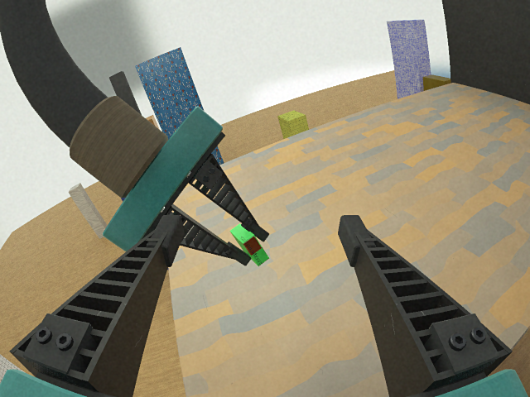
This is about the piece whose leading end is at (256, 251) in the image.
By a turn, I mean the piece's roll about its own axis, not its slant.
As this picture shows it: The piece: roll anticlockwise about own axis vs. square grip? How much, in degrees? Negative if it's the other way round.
-19

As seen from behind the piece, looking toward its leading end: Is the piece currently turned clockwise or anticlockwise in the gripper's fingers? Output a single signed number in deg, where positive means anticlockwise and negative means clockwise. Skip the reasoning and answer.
19

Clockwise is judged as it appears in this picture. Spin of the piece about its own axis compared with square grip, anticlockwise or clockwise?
Clockwise
